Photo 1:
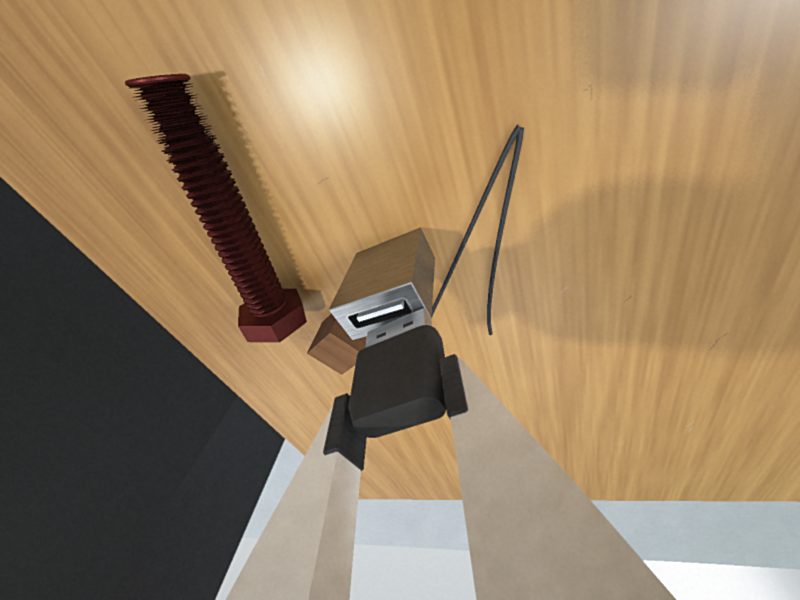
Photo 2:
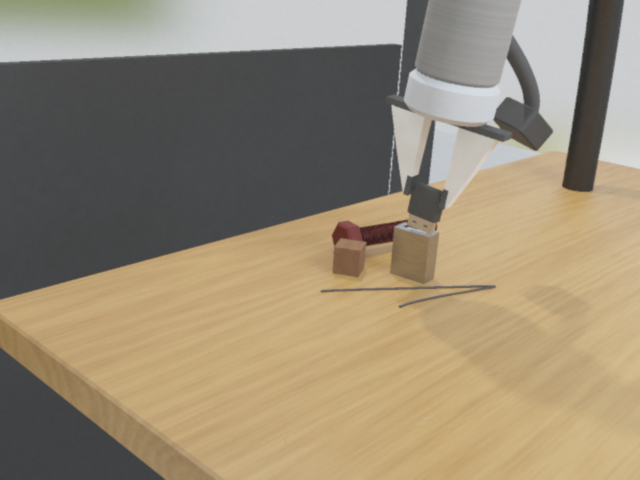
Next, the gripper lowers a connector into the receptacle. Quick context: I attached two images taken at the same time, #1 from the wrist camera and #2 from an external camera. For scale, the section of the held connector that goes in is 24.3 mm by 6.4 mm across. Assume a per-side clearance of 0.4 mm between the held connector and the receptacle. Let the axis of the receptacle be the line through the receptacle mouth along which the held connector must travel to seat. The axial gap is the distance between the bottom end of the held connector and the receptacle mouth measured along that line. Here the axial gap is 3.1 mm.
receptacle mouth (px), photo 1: [378, 314]
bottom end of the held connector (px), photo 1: [398, 325]
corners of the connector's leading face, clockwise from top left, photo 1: [366, 331], [424, 307], [432, 319], [375, 342]
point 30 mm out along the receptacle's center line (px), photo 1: [360, 380]
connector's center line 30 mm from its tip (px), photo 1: [398, 393]
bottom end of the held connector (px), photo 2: [420, 228]
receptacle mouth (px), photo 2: [416, 229]
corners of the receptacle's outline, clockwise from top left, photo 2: [402, 226], [406, 224], [431, 231], [427, 233]
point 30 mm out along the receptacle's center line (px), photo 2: [420, 196]
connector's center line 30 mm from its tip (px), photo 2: [428, 197]
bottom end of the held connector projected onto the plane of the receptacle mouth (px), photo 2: [419, 232]
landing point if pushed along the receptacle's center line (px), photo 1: [399, 320]
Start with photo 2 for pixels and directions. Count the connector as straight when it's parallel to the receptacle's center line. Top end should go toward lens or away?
away
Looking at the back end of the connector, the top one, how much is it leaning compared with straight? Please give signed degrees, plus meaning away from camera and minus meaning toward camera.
-4°
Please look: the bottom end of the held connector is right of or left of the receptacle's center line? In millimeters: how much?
right, 3.0 mm
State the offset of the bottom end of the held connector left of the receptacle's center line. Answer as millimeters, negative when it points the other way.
-3.0
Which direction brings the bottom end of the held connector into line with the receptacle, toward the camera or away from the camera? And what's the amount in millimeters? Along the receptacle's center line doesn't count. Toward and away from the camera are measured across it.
away, 7.7 mm
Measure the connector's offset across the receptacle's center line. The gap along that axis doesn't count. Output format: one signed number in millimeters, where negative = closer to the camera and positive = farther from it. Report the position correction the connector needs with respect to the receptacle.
7.7
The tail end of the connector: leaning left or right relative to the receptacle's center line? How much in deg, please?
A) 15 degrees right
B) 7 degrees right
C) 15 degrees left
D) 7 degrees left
B
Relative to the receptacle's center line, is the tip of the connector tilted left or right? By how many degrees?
left, 7 degrees
